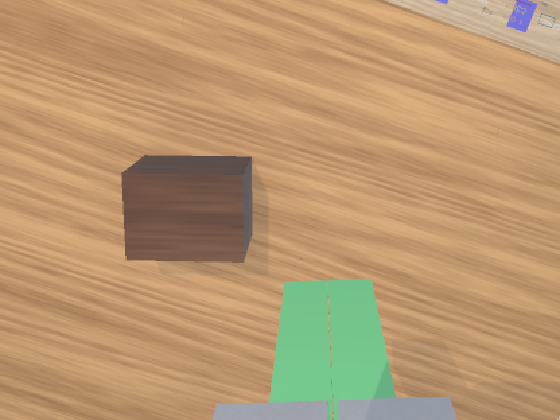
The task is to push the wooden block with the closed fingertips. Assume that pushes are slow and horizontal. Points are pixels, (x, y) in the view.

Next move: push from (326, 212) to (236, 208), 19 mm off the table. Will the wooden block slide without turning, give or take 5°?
Yes.
